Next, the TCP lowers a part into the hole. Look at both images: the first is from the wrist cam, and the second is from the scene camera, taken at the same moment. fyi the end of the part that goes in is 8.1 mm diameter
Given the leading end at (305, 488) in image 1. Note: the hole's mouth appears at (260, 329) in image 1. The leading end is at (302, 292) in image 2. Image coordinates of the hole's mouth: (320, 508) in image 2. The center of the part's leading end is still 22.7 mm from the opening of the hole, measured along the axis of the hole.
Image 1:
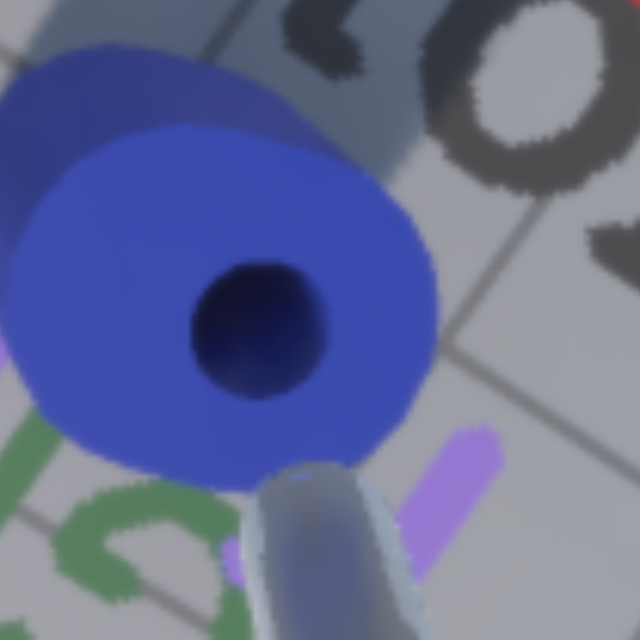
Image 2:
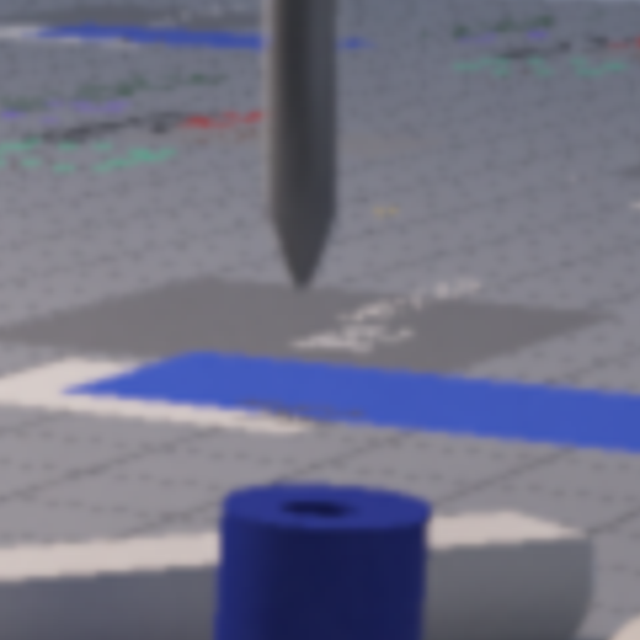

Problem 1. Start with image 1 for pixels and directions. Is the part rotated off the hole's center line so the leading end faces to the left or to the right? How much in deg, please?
7° right

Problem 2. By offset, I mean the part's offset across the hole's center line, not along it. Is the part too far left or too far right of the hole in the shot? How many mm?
Left, 2 mm

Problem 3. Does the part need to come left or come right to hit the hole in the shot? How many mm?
Right, 2 mm

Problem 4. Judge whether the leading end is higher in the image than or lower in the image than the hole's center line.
Lower

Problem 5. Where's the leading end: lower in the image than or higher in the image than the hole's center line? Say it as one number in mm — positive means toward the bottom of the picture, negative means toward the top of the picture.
3
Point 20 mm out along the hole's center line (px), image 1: (331, 422)
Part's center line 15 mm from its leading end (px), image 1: (331, 590)
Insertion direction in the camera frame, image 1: [-0.19, -0.22, 0.96]
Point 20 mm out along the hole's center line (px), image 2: (331, 321)
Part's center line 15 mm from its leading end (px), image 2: (303, 148)
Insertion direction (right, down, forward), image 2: [-0.02, 0.96, 0.27]
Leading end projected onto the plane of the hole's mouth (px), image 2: (290, 505)
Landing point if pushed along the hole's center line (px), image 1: (227, 375)
